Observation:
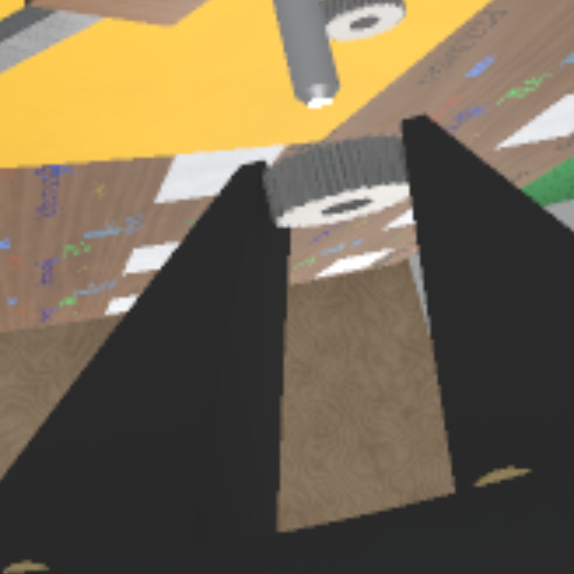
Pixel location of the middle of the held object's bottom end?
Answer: x=334, y=160

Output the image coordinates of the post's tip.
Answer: x=320, y=102

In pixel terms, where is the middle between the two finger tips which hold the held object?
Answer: x=344, y=173

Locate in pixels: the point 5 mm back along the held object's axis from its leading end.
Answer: x=342, y=189

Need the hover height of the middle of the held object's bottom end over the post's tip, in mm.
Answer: 10.2 mm

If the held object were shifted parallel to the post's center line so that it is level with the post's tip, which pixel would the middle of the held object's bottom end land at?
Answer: x=320, y=102

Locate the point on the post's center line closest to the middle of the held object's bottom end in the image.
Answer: x=334, y=160
